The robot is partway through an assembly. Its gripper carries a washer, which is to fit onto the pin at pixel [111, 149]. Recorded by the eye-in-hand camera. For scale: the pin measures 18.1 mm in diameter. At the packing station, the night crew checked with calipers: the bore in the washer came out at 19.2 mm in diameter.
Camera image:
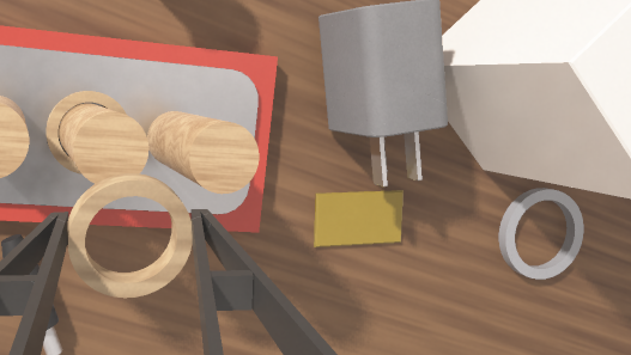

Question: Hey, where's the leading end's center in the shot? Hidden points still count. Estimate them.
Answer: [127, 231]
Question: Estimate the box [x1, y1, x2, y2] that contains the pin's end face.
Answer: [73, 112, 148, 187]
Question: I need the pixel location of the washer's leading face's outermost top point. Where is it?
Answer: [128, 172]
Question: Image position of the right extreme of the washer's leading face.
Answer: [187, 228]
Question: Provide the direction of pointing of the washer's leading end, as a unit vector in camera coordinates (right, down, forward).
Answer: [-0.22, -0.26, 0.94]
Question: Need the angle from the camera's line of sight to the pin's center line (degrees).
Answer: 10°
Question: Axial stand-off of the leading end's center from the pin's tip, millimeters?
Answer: Can't tell exactly from nearly end-on: roughly 11 to 28 mm. A side view would settle it.
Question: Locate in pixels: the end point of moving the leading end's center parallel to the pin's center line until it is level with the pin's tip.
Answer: [114, 213]
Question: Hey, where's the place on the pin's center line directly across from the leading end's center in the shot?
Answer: [124, 159]
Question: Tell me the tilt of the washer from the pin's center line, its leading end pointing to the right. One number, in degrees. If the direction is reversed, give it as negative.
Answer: 0
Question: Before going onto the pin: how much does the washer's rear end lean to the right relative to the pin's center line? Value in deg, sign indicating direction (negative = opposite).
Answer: 0
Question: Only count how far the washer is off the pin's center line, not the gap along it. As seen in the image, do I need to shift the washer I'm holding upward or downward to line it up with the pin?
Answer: upward
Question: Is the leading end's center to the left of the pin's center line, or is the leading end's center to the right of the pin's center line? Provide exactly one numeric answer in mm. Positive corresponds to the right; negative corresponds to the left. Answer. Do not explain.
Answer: 0.5
